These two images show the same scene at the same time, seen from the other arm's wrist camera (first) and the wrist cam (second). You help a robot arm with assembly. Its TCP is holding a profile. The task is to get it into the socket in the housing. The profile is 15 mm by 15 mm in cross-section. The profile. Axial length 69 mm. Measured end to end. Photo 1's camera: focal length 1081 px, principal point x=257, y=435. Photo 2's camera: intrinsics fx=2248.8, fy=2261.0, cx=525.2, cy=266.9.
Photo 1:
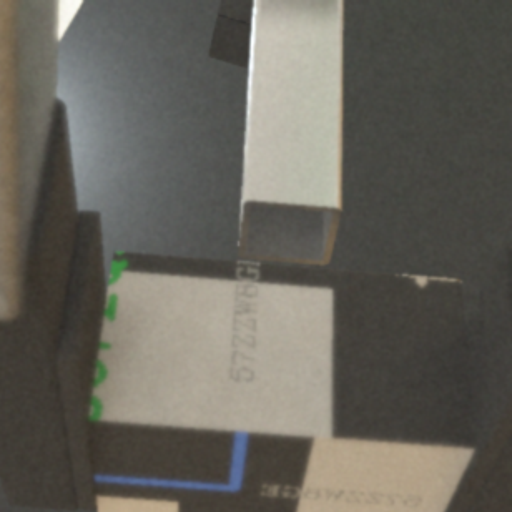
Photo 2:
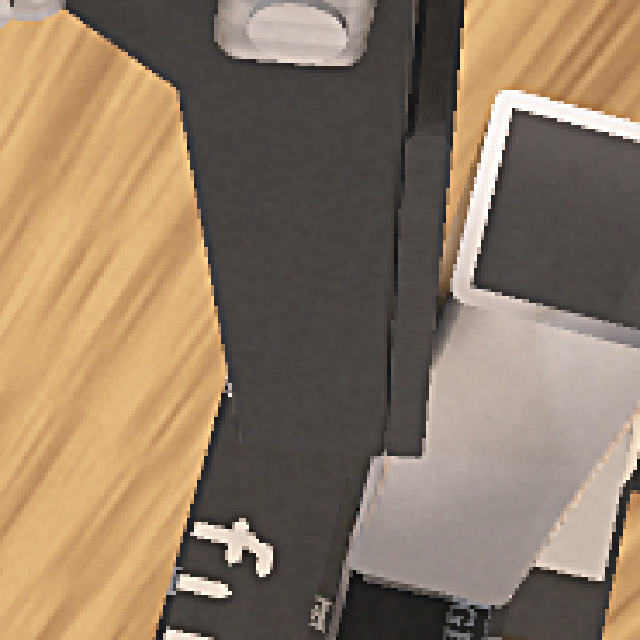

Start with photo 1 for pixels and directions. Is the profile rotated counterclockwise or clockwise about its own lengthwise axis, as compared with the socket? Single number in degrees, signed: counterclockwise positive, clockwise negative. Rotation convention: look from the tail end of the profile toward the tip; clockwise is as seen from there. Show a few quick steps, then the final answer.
Across its tip, its midline runs from x=240, y=230 to x=335, y=237
Matched to the socket, that would run from x=240, y=230 to x=335, y=237
So it's rolled about 0°
=> 0

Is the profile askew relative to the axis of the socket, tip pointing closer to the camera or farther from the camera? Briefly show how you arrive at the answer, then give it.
Tip at x=288, y=233
30 mm back along its center line: x=293, y=90
If it were straight, that would be at x=292, y=102
The difference has a component of 12.6 px closer to the camera
At about 4.64 px/mm, that's 12.6 / 4.64 = 2.7 mm
Its tail end leans asin(2.7 / 30) = 5° that way, so its tip points farther from the camera
=> farther

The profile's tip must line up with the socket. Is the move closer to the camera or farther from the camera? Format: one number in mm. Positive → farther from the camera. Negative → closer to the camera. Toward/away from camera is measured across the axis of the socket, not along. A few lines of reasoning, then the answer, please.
Photo 1: tip at x=288, y=233, socket at x=272, y=344
Photo 2: tip at x=444, y=510, socket at x=417, y=583
Let g be the gap along the axis, d the offset away from photo 1's camera, and s the offset to the right in photo 1
s ≈ 1.7 mm
In photo 1 it looks 17.5 mm out along the axis: 0.8 g - 0.6 d = 17.5
In photo 2 it looks 1.6 mm across the axis (right is positive): -0.99 d + 0.17 s = 1.6
Solving: g = 20.9 mm, d = -1.3 mm
=> 1.3

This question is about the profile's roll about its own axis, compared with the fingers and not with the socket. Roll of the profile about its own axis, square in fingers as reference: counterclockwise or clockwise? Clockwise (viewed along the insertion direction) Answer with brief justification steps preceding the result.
Across its tip, its midline runs from x=240, y=230 to x=335, y=237
Square in the fingers, that would run from x=241, y=225 to x=333, y=241
So it's rolled about 8° clockwise
=> clockwise
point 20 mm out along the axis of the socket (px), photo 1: x=276, y=242
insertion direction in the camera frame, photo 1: [-0.04, 0.85, -0.53]
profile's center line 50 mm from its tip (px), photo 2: x=538, y=322
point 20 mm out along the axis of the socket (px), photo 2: x=424, y=525
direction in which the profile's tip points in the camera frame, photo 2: [-0.16, 0.36, 0.92]
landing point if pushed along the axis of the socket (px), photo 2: x=435, y=570
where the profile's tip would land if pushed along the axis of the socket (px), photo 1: x=284, y=339

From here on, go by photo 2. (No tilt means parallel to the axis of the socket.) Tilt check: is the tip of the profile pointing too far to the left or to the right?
left

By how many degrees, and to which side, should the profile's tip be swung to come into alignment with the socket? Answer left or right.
5 degrees, right
